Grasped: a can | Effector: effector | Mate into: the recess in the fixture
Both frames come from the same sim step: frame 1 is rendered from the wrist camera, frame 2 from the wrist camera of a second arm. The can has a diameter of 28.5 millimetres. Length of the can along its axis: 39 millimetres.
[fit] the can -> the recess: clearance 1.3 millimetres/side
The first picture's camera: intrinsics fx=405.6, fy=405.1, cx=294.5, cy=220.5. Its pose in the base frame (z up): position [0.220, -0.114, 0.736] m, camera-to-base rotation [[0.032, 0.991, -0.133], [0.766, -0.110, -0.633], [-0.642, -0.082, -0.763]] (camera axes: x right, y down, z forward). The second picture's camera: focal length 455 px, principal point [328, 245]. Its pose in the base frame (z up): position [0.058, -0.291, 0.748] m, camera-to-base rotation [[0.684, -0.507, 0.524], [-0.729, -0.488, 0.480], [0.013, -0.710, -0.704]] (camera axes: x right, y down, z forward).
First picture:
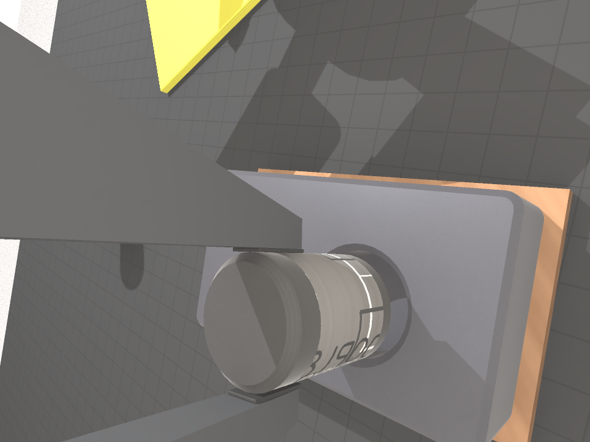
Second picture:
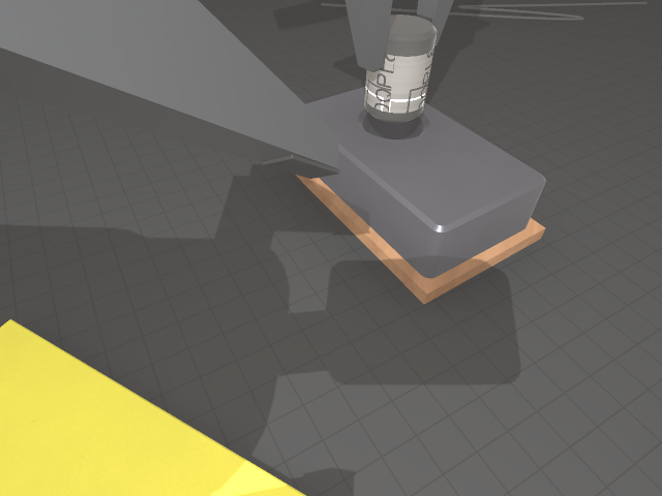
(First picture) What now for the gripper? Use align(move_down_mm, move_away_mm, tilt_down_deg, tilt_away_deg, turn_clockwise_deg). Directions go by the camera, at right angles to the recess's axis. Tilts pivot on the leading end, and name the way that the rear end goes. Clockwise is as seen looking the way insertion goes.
align(-0.2, 1.0, 0, 0, 0)
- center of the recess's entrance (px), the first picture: [354, 304]
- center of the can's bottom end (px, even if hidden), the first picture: [346, 306]
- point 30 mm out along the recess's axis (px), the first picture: [285, 314]
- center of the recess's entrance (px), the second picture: [393, 120]
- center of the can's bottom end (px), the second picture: [393, 109]
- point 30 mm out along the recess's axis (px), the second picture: [401, 59]
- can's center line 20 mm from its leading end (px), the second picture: [398, 69]
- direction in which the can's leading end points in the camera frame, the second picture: [-0.02, 0.71, 0.70]
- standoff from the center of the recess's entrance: 5.4 mm
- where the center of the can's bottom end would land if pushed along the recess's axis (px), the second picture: [392, 119]
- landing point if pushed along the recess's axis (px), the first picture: [357, 304]
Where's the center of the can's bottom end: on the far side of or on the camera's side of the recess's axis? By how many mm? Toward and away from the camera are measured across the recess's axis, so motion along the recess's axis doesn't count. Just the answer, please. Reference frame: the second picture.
0.6 mm to the far side
